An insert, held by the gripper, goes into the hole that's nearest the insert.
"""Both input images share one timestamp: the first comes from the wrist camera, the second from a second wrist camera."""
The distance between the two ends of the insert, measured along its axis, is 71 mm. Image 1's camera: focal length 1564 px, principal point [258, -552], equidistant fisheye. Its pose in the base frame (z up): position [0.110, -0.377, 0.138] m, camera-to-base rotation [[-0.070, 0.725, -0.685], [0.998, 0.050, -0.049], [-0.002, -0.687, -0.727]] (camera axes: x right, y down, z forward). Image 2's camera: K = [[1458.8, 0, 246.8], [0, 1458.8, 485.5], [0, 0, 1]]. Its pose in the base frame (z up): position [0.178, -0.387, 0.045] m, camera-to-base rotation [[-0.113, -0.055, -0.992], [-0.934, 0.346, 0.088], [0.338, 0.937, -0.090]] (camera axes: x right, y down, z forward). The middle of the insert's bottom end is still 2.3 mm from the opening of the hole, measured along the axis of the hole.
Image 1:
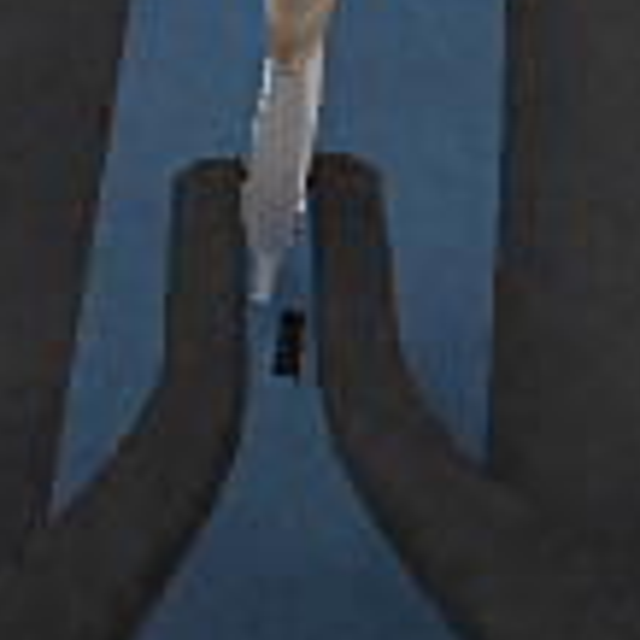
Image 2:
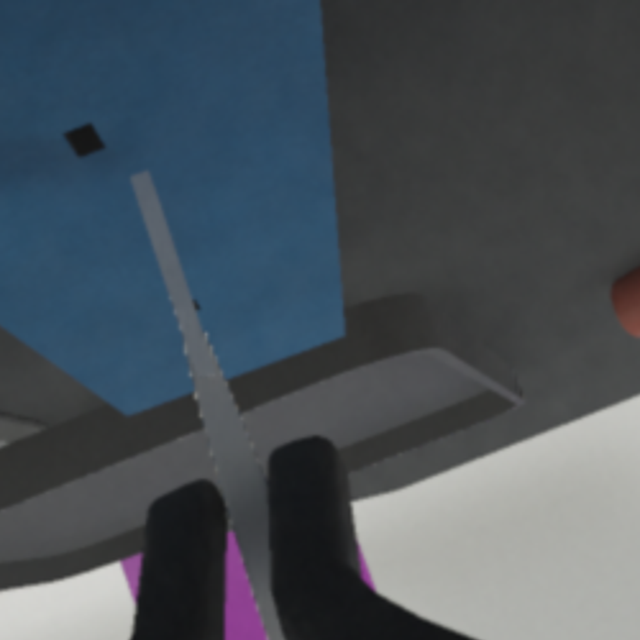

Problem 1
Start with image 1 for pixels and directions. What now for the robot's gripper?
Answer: Turn the insert 4° counterclockwise, as seen from its back end. Move the insert 1.7 mm right and 5.4 mm toward the bottom of the picture. Then slide it straight in.
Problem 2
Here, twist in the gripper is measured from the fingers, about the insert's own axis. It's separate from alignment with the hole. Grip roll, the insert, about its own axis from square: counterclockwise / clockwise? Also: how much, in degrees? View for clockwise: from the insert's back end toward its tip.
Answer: 11° clockwise
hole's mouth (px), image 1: [289, 344]
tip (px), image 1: [266, 273]
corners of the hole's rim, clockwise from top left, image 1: [280, 310], [305, 313], [298, 377], [273, 375]
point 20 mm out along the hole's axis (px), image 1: [294, 291]
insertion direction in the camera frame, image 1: [0.00, 0.69, 0.73]
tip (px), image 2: [142, 183]
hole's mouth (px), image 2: [84, 140]
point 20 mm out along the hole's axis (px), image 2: [187, 427]
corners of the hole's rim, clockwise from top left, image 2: [62, 133], [91, 122], [106, 147], [78, 158]
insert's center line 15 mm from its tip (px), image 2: [211, 389]
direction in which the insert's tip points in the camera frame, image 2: [-0.32, -0.95, 0.07]
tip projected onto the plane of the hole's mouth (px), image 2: [130, 151]
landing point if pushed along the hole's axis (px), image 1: [266, 280]
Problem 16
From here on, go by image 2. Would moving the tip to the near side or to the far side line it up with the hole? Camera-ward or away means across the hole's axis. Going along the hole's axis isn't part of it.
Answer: near side
